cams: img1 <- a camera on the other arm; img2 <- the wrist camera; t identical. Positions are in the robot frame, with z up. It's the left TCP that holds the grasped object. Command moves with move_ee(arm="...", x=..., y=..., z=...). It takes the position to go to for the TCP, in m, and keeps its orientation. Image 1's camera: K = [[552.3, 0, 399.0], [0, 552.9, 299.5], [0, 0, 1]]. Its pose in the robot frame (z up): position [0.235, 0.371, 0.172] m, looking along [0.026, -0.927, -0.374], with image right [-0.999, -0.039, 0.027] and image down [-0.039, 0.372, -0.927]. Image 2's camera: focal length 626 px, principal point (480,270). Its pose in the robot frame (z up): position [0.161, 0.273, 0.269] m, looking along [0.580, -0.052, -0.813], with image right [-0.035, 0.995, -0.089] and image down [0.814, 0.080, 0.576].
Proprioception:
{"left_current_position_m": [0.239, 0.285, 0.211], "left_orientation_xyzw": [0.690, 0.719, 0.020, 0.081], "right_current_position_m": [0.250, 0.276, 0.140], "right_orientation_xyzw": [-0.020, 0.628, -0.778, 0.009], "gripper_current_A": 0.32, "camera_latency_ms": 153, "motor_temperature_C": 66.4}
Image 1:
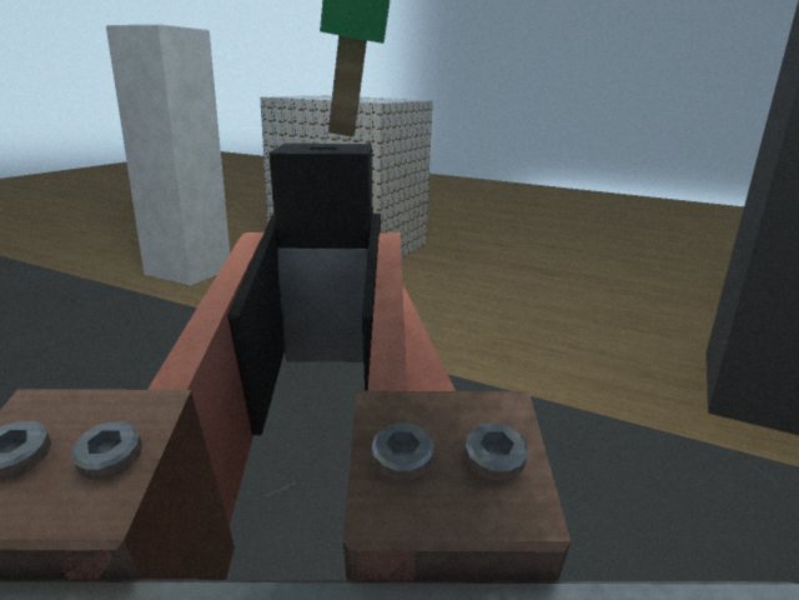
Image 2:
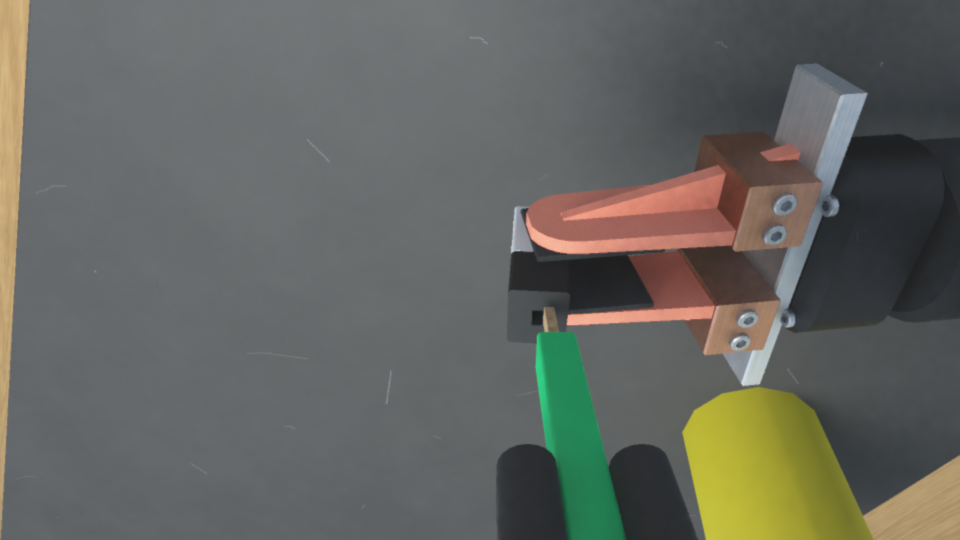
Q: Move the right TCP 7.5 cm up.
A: move_ee(arm="right", x=0.250, y=0.276, z=0.215)
